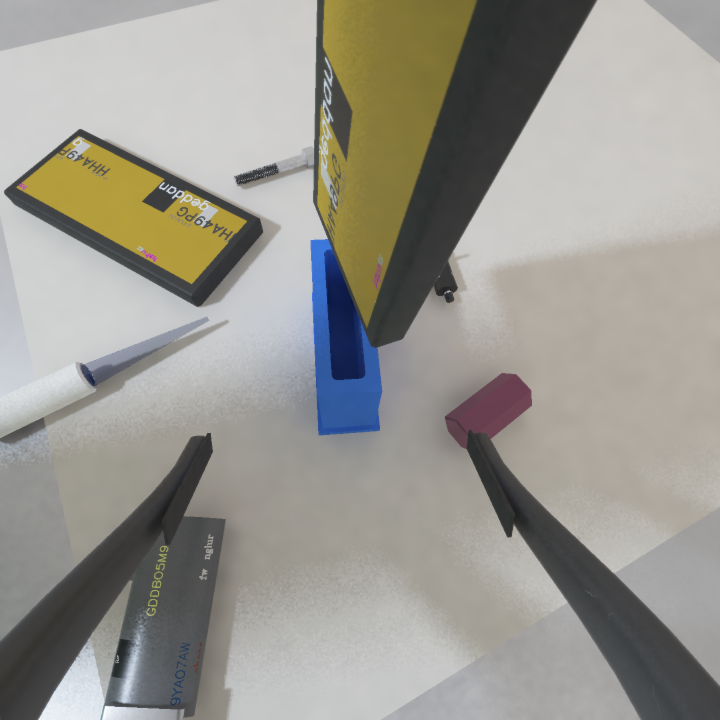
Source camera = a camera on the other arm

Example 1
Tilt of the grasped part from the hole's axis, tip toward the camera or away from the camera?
Away
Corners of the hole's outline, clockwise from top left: [323, 249], [353, 248], [366, 378], [331, 380]
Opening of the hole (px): [343, 309]

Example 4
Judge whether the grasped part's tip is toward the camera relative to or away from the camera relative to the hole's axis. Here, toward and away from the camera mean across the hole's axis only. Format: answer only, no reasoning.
Toward

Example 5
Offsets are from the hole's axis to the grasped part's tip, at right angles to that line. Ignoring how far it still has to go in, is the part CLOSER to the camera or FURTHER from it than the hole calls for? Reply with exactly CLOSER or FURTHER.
CLOSER

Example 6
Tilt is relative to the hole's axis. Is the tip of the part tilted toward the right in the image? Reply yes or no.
no

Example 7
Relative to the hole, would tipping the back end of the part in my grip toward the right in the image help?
No

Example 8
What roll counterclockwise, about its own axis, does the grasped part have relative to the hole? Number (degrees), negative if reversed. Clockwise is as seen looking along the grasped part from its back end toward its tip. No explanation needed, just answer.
16.4
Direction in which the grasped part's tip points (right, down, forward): [-0.11, 0.32, 0.94]
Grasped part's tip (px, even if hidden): [356, 267]
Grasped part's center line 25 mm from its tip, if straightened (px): [358, 210]
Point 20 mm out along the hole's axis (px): [343, 279]
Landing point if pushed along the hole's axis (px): [354, 312]
